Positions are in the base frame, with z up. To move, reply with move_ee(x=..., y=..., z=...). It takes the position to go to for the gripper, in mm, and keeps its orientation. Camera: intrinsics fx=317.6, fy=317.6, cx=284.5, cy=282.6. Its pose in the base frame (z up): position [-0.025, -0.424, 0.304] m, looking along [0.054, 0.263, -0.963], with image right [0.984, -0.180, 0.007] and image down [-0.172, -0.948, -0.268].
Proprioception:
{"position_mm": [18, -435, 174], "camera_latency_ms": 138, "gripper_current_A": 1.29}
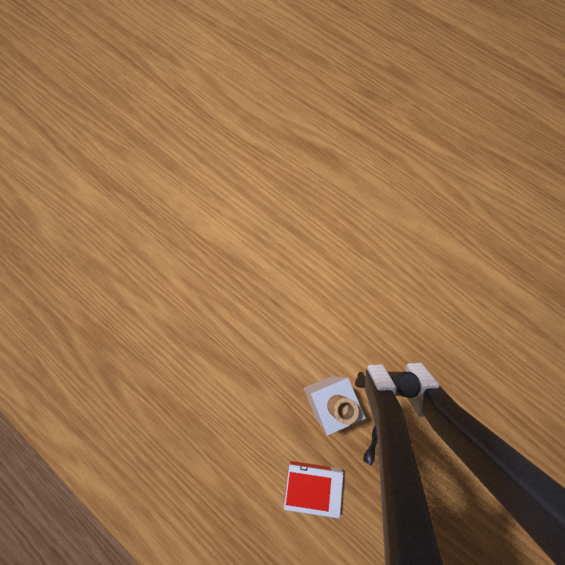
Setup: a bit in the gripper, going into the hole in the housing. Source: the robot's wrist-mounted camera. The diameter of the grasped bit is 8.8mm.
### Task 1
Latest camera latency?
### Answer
138 ms

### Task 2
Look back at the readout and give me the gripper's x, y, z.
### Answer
[18, -435, 174]
